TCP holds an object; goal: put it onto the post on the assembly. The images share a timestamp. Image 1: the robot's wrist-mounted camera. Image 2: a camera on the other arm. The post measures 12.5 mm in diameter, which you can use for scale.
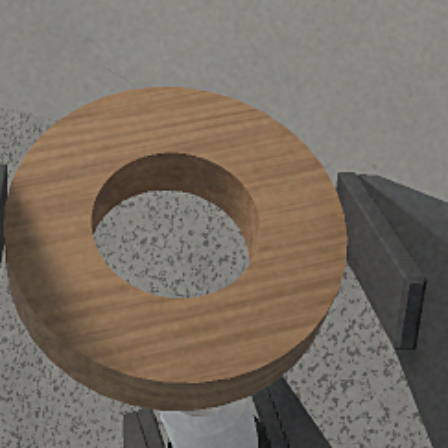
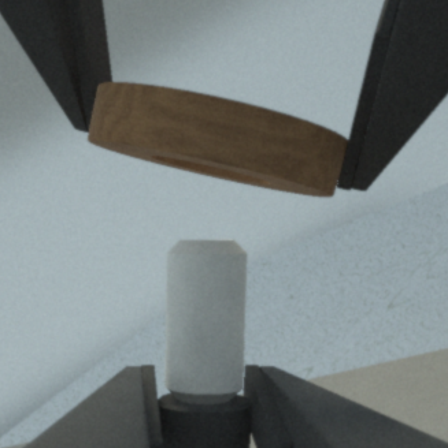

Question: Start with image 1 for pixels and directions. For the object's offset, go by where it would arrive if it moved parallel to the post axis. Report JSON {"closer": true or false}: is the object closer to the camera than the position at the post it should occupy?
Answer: {"closer": false}

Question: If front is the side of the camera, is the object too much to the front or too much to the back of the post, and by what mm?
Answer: Too much to the back, 13 mm.

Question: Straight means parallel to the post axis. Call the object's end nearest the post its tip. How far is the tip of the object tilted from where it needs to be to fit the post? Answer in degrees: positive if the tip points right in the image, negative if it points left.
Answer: -13°
